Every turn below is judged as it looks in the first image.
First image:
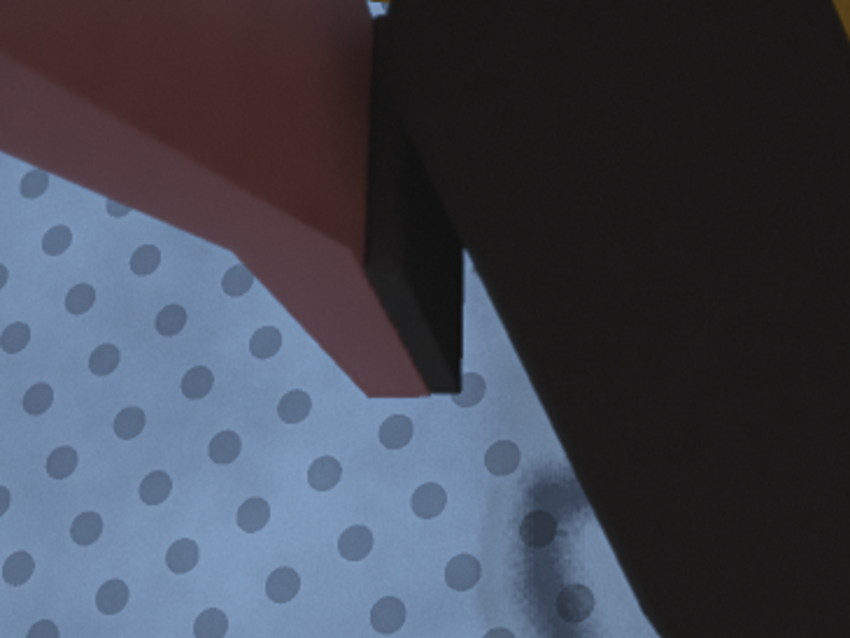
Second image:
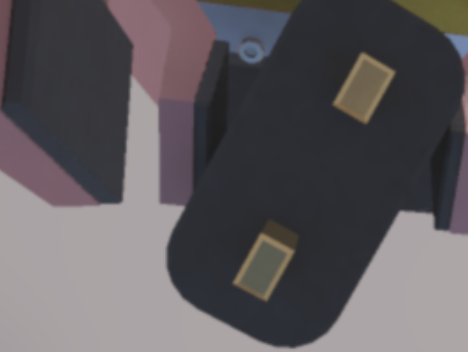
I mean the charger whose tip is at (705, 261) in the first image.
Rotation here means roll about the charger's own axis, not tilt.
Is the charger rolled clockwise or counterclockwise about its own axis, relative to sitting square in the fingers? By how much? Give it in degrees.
24° counterclockwise
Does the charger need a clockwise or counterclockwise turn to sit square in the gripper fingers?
Clockwise
